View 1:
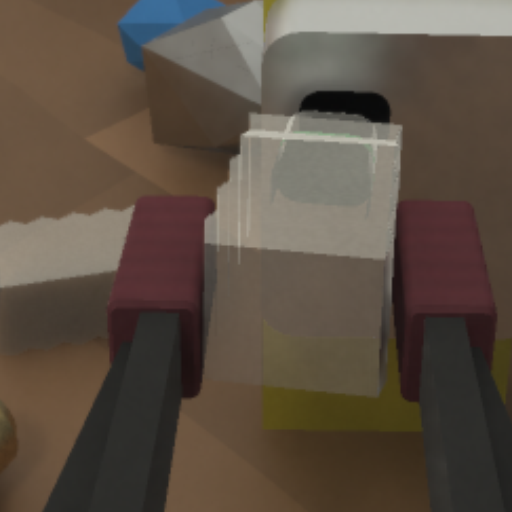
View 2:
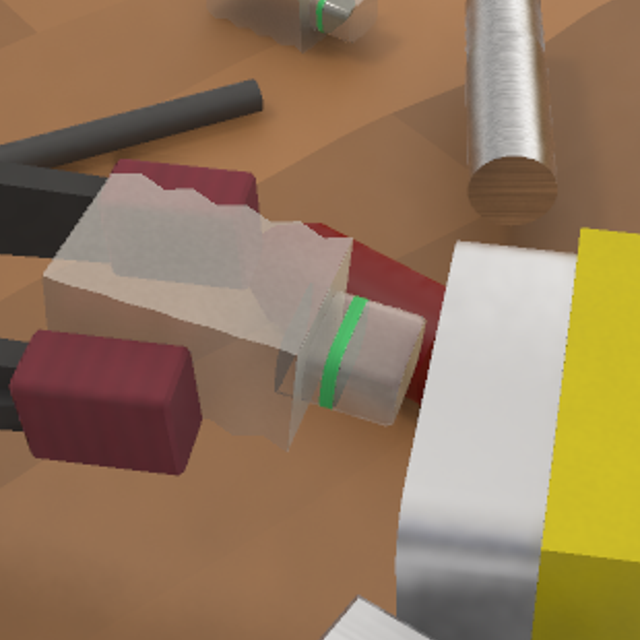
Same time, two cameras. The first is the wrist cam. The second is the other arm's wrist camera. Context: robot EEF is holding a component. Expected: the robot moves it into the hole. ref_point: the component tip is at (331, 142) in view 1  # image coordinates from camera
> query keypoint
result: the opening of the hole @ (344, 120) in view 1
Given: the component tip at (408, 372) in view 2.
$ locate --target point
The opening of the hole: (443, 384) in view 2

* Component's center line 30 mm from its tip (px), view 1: (301, 274)
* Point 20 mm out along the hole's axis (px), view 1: (348, 217)
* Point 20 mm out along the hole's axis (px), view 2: (259, 362)
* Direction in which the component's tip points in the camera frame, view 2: [0.95, 0.29, -0.05]
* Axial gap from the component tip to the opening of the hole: 4.0 mm
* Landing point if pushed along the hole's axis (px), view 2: (445, 376)
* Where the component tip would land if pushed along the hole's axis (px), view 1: (331, 125)

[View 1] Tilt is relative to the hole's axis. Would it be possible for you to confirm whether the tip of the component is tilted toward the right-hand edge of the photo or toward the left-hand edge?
It is tilted toward the right-hand edge.

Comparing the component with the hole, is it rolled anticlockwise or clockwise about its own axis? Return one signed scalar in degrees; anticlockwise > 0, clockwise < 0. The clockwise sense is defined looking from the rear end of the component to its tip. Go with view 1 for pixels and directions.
0.0

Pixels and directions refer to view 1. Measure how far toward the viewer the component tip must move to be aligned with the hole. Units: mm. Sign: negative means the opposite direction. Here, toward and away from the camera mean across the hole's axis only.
+0.6

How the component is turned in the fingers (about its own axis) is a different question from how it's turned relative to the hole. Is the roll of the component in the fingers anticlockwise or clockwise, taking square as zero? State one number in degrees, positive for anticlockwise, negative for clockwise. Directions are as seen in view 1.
-0.5

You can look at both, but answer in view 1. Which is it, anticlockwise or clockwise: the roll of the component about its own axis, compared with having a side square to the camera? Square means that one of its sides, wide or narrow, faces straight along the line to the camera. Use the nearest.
Anticlockwise

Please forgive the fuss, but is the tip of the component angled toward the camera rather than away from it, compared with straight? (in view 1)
No

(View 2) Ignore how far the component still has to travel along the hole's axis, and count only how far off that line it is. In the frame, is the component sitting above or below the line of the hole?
Above

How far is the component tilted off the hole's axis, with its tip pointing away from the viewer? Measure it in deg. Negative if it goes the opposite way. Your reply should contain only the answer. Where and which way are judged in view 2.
+1.5
